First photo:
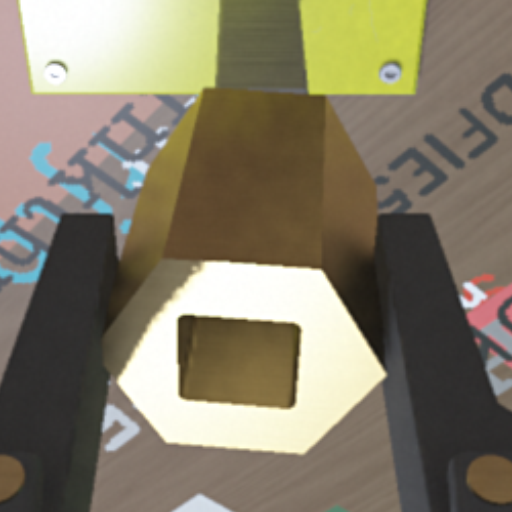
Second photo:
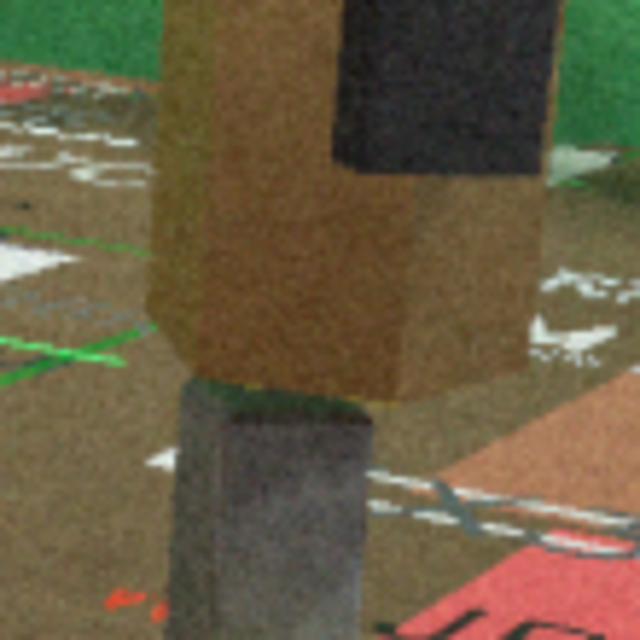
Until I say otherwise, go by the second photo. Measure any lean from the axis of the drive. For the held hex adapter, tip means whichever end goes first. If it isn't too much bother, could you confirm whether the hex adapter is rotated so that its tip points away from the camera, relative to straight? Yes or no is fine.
Yes

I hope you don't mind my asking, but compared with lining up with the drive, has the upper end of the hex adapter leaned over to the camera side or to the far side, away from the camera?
Camera side

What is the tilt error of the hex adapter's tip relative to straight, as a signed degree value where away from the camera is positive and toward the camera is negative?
+5°

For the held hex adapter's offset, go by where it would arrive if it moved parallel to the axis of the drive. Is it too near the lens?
No

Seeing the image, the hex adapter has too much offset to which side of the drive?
The right

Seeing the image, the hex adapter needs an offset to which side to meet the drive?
The left

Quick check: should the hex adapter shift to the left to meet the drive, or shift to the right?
It should shift to the left.
